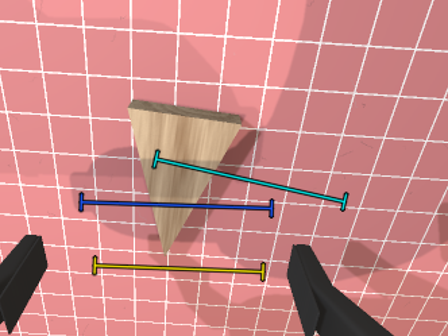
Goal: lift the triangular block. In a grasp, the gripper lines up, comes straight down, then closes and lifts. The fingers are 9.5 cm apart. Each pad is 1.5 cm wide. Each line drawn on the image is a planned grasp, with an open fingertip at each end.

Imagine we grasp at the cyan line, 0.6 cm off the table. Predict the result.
A finger hits the triangular block on the way in.
